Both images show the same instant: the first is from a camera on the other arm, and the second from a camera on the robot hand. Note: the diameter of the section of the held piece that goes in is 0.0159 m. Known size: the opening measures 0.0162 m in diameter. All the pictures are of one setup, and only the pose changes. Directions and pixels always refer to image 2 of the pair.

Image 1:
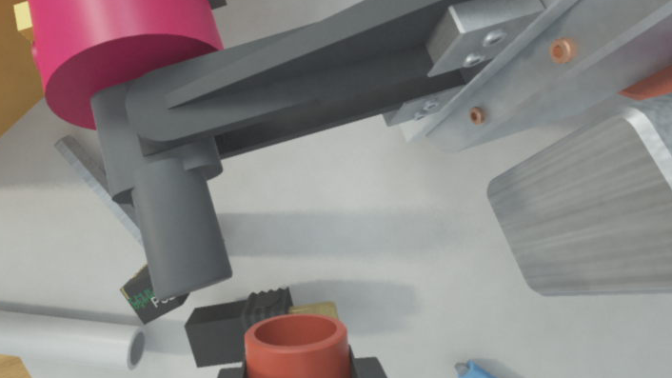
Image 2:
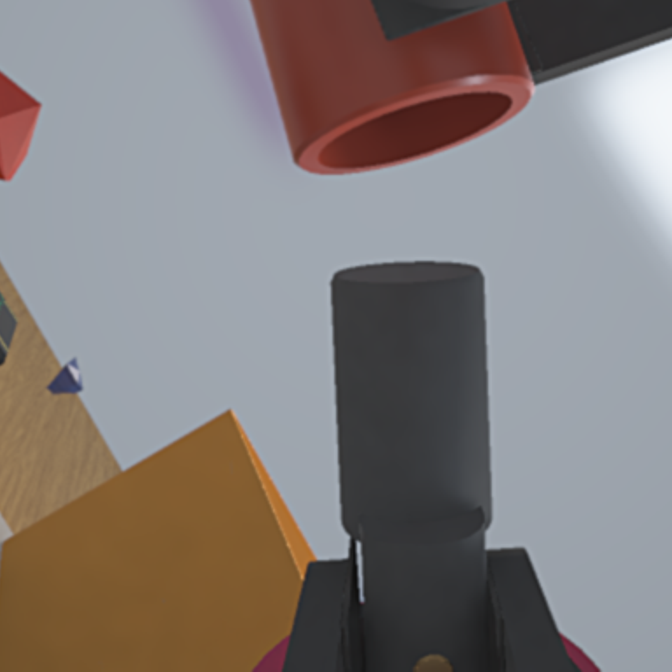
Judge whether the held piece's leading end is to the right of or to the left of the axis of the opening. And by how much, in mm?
4.3 mm left
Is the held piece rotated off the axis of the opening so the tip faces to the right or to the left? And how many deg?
14° right
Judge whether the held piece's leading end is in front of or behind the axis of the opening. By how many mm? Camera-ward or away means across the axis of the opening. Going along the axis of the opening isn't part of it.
19.1 mm behind
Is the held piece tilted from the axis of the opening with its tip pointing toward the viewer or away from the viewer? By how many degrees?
13° toward
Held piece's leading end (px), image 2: [406, 270]
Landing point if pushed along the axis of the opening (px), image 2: [383, 190]

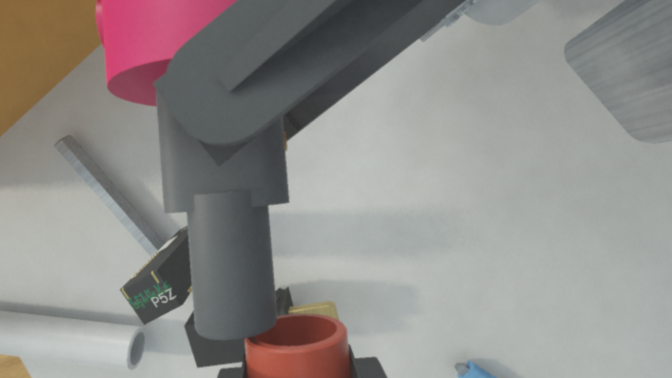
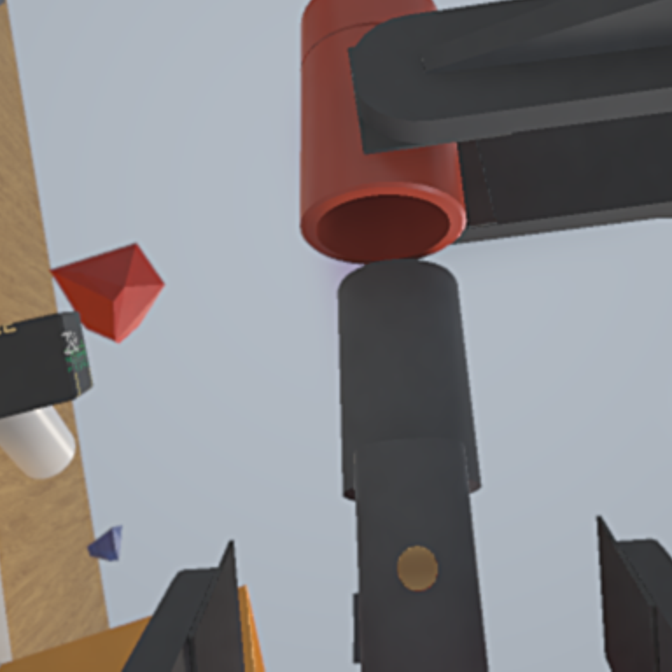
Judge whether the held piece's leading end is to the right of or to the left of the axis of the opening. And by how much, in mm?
1.3 mm right
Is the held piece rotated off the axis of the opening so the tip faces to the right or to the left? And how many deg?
0°
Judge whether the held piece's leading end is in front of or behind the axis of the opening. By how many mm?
11.2 mm behind
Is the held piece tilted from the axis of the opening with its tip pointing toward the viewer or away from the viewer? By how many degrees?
0°
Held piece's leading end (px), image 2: [397, 284]
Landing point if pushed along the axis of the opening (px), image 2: [396, 270]

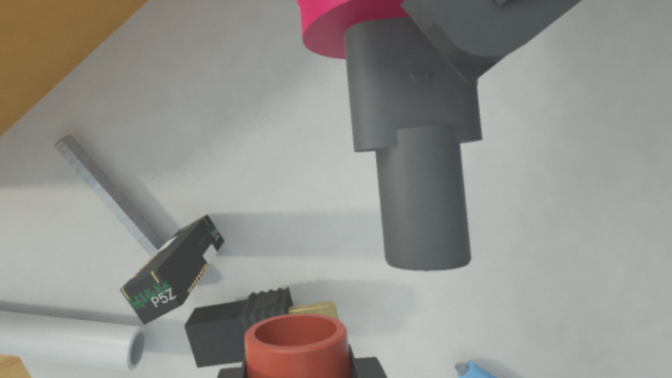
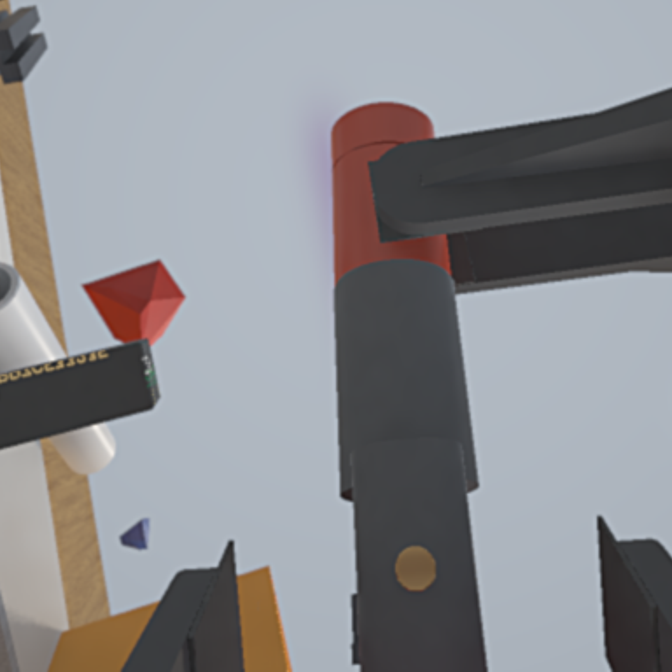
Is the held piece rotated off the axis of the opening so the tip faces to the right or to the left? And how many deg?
1° left
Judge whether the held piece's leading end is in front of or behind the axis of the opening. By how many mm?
26.8 mm in front
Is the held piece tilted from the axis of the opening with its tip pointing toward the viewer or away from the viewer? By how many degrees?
0°
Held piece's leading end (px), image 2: [393, 285]
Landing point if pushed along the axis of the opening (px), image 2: [388, 212]

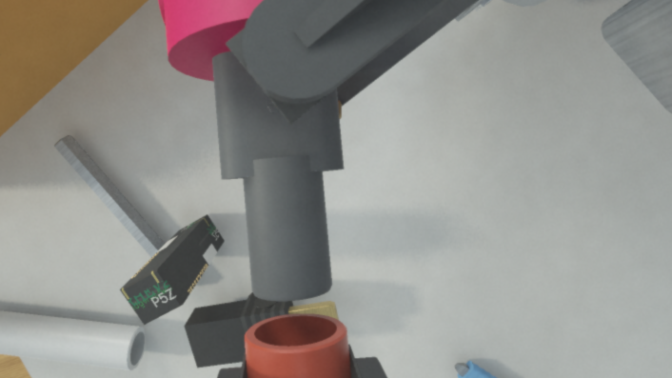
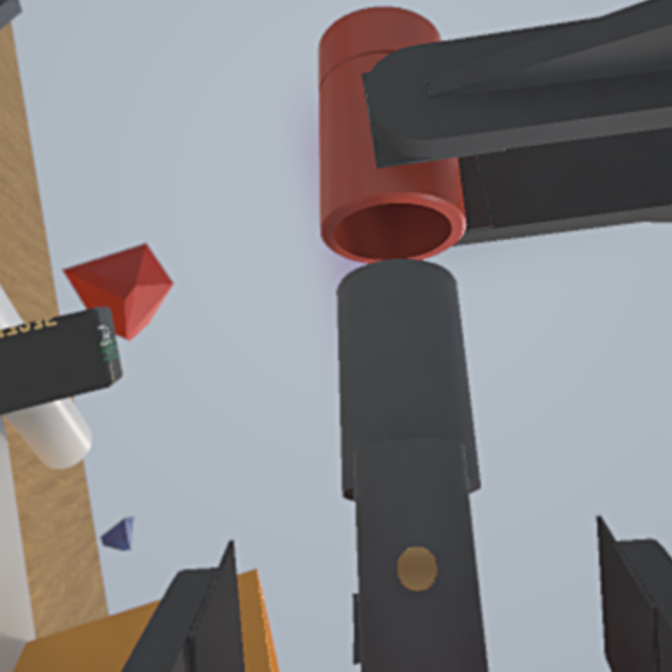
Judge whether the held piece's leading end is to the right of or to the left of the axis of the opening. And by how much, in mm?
0.0 mm
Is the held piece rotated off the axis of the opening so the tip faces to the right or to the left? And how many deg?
0°
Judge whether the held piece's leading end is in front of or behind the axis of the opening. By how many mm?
0.0 mm
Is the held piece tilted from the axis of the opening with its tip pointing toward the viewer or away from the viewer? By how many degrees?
0°
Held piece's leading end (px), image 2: [396, 284]
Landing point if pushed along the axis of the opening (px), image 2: [392, 233]

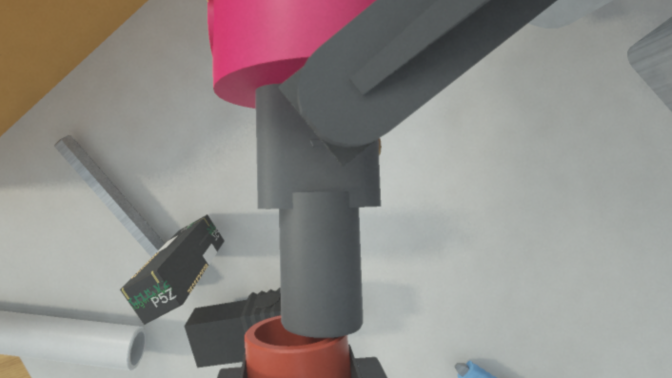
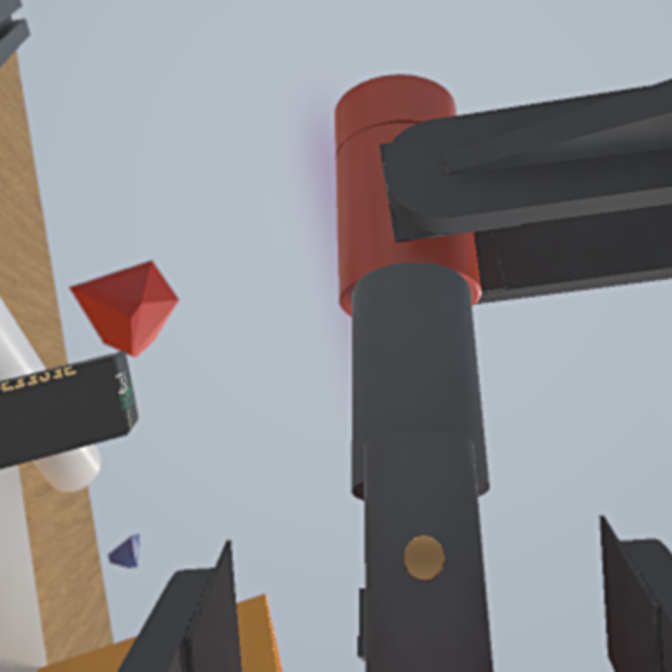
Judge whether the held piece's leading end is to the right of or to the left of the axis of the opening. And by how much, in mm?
0.3 mm right
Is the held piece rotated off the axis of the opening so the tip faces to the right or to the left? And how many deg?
2° right
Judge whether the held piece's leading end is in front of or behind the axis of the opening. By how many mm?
5.2 mm in front
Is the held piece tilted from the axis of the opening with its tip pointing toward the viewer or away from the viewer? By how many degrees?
3° away
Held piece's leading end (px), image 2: [411, 290]
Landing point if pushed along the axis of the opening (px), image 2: [410, 285]

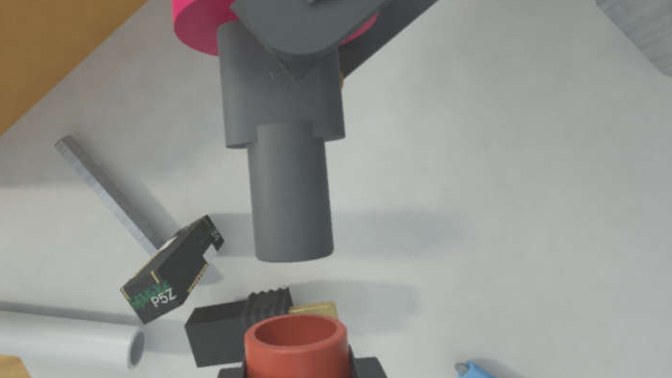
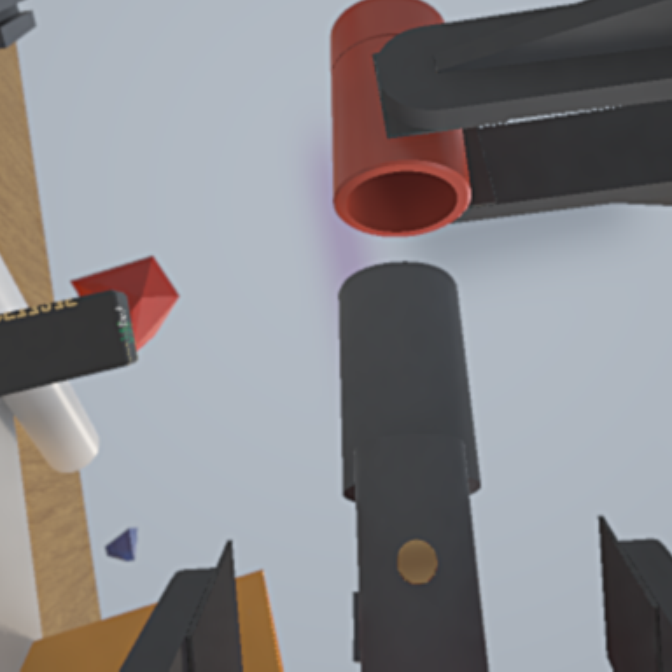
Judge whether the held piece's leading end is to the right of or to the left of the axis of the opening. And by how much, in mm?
1.5 mm left
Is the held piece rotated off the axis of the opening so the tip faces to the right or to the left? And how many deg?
0°
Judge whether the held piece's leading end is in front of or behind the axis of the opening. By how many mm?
1.1 mm in front
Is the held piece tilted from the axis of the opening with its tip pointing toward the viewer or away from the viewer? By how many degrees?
0°
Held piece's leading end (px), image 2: [397, 288]
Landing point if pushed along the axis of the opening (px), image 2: [391, 200]
